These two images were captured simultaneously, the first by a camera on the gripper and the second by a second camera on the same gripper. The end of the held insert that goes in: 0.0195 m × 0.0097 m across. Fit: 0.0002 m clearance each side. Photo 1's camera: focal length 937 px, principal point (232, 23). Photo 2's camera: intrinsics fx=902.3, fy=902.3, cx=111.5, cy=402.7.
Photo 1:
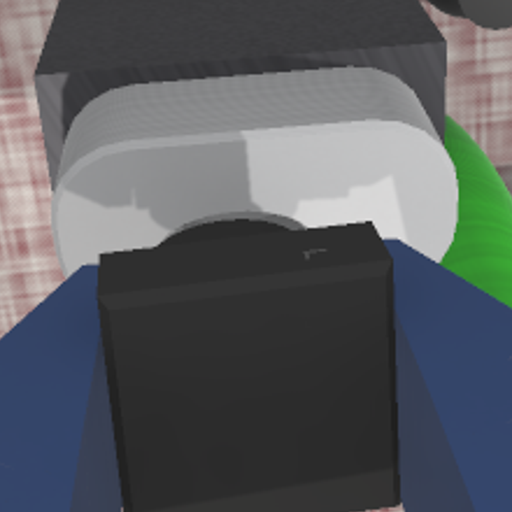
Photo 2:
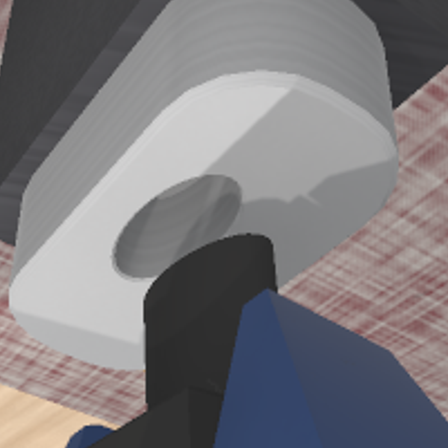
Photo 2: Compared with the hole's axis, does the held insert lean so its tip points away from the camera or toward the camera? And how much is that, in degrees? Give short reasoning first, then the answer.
Tip at (205, 279)
10 mm back along its center line: (209, 361)
If it were straight, that would be at (203, 355)
The difference has a component of 6.7 px away from the camera
At about 5.36 px/mm, that's 6.7 / 5.36 = 1.2 mm
Its rear end leans asin(1.2 / 10) = 7° that way, so its tip points toward the camera
Answer: 7° toward

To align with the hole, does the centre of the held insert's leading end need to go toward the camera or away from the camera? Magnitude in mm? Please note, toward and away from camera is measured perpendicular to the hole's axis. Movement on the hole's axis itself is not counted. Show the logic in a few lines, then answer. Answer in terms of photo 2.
Photo 2: tip at (205, 279), hole at (175, 232)
Photo 1: tip at (225, 255), hole at (236, 246)
Let g be the gap along the axis, d the offset away from photo 2's camera, and s the offset to the right in photo 2
s ≈ 3.4 mm
In photo 2 it looks 4.9 mm out along the axis: 0.75 g + 0.66 d - 0.01 s = 4.9
In photo 1 it looks 1.0 mm out along the axis: 0.58 g - 0.46 d - 0.67 s = 1.0
Solving: g = 6.1 mm, d = 0.6 mm
Answer: 0.6 mm toward

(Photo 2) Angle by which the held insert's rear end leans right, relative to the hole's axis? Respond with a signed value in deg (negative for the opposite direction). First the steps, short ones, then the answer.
Tip at (205, 279)
10 mm back along its center line: (209, 361)
If it were straight, that would be at (203, 355)
The difference has a component of 6.4 px right
At about 9.64 px/mm, that's 6.4 / 9.64 = 0.7 mm
Its rear end leans asin(0.7 / 10) = 4° that way, so its tip points left
Answer: 4
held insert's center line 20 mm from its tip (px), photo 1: (244, 347)
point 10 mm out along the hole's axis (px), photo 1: (241, 294)
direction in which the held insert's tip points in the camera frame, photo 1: [-0.11, -0.24, 0.96]
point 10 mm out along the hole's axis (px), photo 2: (172, 303)
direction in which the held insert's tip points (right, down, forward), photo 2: [-0.01, -0.91, 0.41]
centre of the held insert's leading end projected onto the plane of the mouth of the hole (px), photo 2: (205, 236)
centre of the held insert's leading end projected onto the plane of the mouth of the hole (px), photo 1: (223, 227)
